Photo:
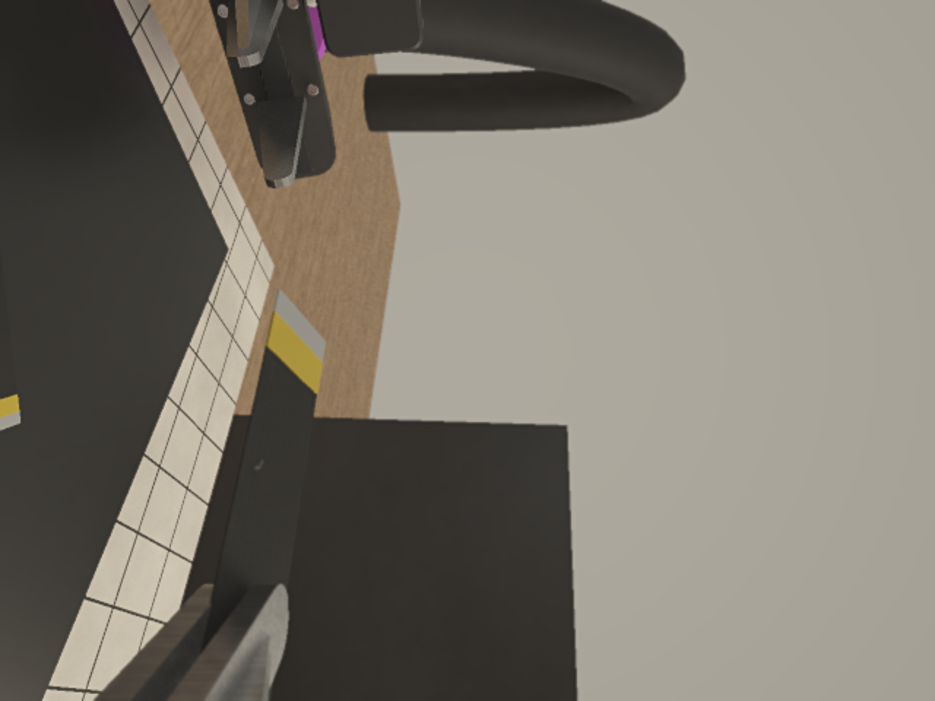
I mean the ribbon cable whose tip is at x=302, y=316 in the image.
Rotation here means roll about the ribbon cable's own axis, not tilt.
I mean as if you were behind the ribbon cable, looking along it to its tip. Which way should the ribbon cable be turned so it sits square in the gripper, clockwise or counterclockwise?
Clockwise
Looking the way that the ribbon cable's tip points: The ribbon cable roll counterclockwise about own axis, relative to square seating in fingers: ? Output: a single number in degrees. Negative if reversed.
16
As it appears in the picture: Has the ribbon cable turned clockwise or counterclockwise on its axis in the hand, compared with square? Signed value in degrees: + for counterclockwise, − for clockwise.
16
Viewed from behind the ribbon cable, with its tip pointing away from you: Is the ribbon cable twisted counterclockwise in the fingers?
Yes
